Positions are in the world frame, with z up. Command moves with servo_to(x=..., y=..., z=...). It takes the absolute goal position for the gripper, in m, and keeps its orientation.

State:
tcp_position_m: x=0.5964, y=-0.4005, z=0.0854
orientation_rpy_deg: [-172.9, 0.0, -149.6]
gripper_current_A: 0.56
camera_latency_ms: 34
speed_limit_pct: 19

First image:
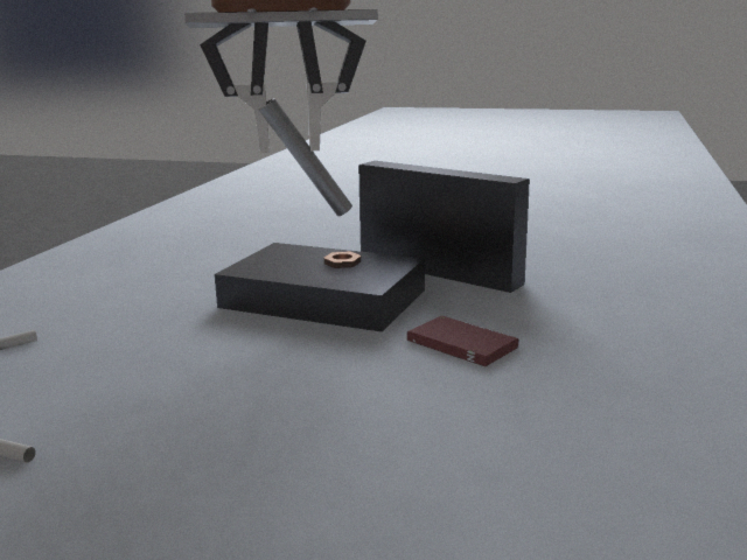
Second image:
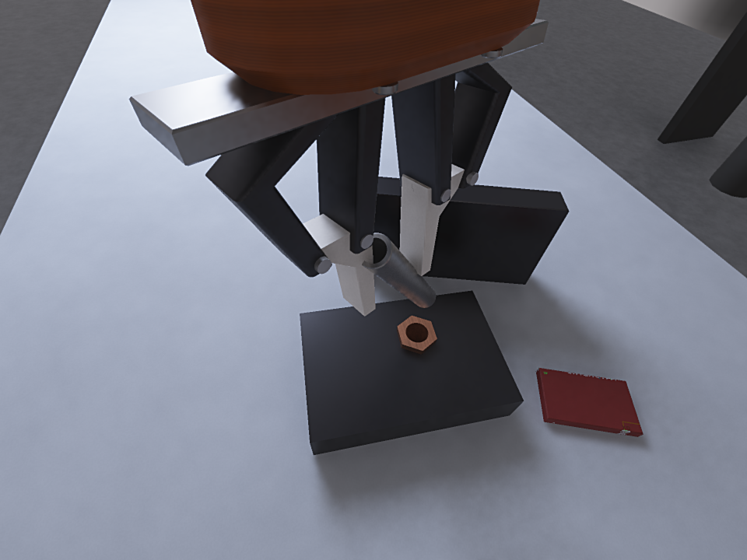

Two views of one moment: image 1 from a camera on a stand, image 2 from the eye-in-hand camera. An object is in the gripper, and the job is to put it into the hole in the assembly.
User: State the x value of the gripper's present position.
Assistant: 0.5964

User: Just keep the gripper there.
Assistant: servo_to(x=0.5964, y=-0.4005, z=0.0854)

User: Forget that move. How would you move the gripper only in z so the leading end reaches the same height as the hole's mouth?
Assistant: servo_to(x=0.5964, y=-0.4005, z=0.0561)
